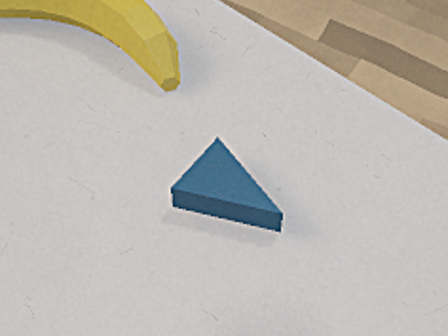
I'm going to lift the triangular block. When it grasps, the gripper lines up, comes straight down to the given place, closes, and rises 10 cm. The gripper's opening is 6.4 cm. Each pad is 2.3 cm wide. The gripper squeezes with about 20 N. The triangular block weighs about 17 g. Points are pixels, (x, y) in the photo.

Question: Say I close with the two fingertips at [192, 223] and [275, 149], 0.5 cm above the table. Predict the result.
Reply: It's held firmly, and lifts cleanly.
